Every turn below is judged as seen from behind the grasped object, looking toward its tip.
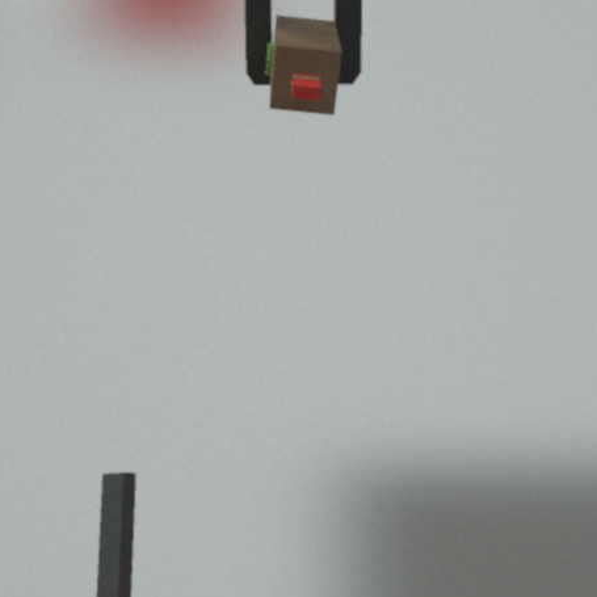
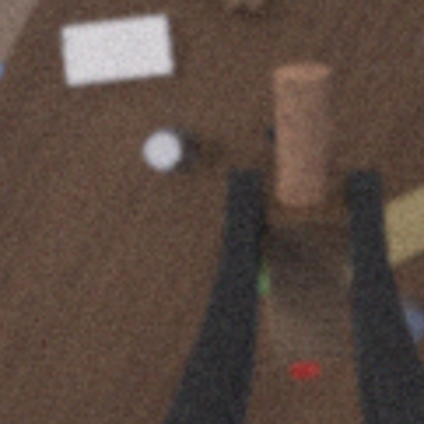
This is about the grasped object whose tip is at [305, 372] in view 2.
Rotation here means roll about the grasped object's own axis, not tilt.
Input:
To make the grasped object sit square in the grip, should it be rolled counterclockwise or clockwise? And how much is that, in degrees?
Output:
clockwise, 6°
